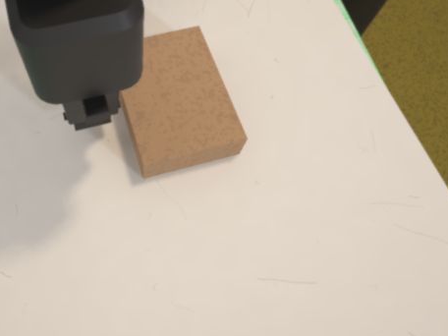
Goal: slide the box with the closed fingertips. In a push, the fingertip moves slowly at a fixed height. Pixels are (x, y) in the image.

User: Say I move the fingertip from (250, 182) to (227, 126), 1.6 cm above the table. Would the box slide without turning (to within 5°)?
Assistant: No
